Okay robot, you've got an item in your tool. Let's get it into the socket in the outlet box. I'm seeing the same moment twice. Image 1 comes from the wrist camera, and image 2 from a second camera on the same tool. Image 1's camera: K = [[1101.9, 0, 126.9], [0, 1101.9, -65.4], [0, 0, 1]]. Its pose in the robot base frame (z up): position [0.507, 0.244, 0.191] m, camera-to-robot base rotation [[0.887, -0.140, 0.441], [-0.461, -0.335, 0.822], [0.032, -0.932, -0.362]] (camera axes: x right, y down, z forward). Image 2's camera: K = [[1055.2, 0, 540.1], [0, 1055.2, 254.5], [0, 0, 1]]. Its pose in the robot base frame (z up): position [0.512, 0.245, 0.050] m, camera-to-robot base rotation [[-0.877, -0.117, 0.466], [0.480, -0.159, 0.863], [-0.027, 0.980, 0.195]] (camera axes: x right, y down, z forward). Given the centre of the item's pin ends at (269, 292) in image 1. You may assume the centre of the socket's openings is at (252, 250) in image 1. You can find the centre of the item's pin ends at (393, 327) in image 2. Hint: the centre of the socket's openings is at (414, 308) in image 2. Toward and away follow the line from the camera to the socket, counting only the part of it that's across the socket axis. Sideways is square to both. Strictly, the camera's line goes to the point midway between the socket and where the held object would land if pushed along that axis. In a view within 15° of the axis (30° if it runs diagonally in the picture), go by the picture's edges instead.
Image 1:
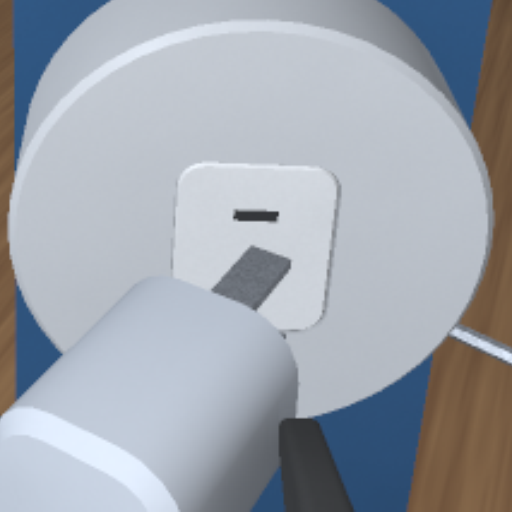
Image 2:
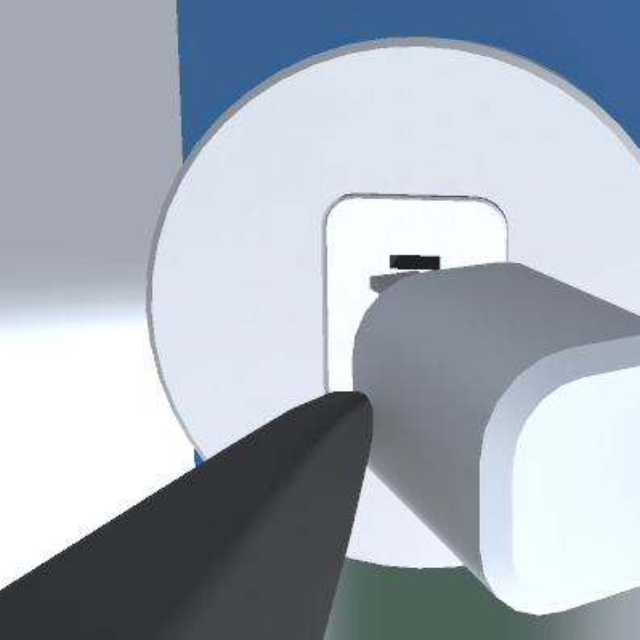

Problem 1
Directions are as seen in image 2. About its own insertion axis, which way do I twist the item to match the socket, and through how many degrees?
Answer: Clockwise, through 2 degrees.
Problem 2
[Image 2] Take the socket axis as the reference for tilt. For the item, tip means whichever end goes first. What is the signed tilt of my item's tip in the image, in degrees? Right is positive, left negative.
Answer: -28°
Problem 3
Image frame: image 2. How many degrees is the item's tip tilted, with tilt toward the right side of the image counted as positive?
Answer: -28°
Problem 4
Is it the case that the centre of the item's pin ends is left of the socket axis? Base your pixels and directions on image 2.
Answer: yes
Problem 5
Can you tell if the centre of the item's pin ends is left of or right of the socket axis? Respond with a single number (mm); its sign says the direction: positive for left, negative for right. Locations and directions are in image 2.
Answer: +1.4
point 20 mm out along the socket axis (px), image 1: (265, 342)
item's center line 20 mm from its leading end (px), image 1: (204, 372)
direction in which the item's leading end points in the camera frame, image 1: [0.53, -0.26, 0.81]
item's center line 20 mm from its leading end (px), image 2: (465, 375)
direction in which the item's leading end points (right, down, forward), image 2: [-0.51, -0.21, 0.83]
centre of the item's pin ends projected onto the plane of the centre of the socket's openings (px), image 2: (403, 308)
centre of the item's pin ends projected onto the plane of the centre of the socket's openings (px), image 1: (263, 250)
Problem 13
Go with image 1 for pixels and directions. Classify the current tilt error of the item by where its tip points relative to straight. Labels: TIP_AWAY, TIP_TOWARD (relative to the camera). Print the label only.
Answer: TIP_AWAY
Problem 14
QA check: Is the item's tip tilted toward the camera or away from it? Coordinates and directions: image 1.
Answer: The tip is tilted 8° away from the camera.
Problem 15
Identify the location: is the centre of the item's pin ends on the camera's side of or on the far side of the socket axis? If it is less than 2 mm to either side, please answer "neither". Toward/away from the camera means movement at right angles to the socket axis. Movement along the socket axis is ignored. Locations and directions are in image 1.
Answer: neither
